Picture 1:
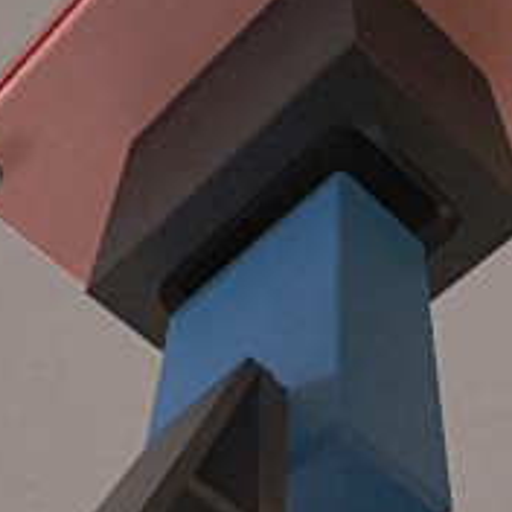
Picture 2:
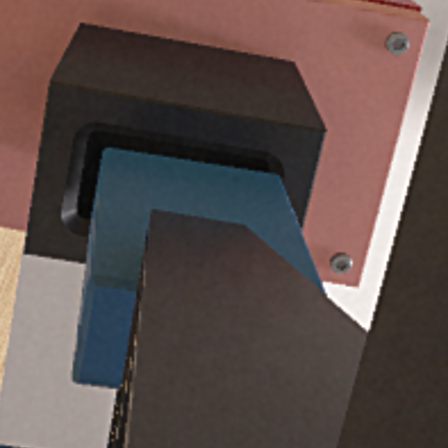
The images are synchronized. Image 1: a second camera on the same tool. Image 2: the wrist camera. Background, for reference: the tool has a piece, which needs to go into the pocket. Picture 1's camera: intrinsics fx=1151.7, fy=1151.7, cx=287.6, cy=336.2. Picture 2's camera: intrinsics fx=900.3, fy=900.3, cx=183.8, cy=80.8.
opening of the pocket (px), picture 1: (305, 258)
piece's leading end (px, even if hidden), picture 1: (294, 279)
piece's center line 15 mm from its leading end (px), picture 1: (289, 360)
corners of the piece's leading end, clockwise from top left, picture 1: (179, 313), (340, 174), (415, 243), (253, 372)
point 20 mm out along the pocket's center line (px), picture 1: (305, 360)
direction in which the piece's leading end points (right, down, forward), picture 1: [0.04, -0.59, 0.81]
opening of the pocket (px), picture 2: (172, 194)
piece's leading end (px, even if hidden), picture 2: (185, 200)
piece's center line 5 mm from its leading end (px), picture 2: (186, 213)
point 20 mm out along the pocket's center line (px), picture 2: (170, 252)
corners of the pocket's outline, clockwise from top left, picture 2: (87, 132), (273, 165), (253, 253), (72, 222)
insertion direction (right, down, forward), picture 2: [0.00, -0.27, 0.96]
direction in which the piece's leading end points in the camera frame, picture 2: [-0.05, -0.27, 0.96]
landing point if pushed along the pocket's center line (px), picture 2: (185, 195)
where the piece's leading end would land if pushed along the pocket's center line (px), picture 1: (294, 270)

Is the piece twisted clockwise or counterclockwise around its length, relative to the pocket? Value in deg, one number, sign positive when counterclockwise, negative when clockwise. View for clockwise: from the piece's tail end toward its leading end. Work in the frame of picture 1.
0

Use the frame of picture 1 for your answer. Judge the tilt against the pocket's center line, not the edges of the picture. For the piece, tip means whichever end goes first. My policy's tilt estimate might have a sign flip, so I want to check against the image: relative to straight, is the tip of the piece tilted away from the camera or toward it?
The tip is tilted toward the camera.

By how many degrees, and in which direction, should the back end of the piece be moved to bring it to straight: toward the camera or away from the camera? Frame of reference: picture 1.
2°, toward the camera

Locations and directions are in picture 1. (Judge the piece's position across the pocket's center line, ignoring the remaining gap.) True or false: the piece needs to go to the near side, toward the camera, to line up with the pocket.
True

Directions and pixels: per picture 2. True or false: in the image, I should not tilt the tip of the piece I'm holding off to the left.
True

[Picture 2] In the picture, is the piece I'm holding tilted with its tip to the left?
Yes

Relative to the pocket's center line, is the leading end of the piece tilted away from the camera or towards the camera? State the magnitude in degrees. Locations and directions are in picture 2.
0 deg
